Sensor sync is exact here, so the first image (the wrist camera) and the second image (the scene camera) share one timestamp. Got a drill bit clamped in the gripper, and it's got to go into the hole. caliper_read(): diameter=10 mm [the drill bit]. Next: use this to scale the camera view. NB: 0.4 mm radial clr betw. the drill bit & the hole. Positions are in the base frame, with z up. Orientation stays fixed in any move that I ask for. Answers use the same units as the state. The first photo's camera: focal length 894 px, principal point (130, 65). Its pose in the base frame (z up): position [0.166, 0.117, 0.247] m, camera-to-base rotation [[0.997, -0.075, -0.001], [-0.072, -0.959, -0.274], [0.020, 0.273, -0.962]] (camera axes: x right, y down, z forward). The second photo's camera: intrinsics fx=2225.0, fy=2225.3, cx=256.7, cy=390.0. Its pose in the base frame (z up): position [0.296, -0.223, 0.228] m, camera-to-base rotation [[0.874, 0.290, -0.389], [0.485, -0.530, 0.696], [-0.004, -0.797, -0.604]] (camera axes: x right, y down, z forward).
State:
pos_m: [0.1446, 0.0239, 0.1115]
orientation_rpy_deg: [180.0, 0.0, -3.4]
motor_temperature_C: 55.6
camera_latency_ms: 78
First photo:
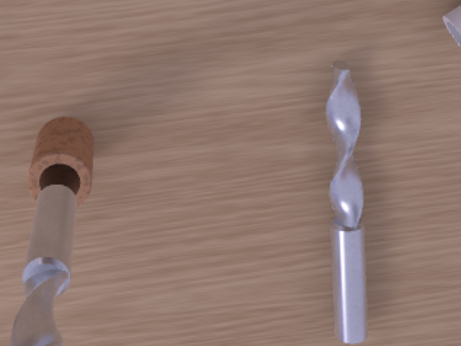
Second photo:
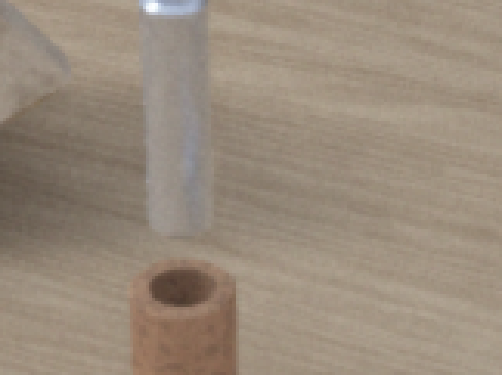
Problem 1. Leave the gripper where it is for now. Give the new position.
[0.1446, 0.0239, 0.1115]
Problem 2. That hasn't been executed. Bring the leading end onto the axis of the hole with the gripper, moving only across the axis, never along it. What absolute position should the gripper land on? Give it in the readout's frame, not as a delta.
[0.1446, 0.0239, 0.1115]
